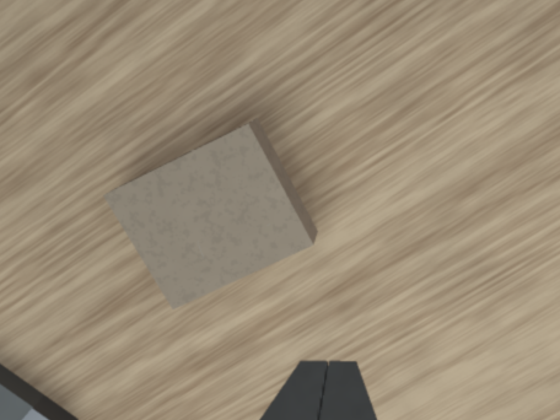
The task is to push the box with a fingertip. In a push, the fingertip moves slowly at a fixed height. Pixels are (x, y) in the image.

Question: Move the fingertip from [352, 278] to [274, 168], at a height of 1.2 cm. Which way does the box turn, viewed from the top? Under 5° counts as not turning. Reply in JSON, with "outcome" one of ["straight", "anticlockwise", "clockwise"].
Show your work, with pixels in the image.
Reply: In the image, it goes mostly up.
The center of mass is at [215, 214].
The push's line passes right of the center of mass.
Pushing up, right of the center of mass, turns it counterclockwise.
Answer: {"outcome": "anticlockwise"}
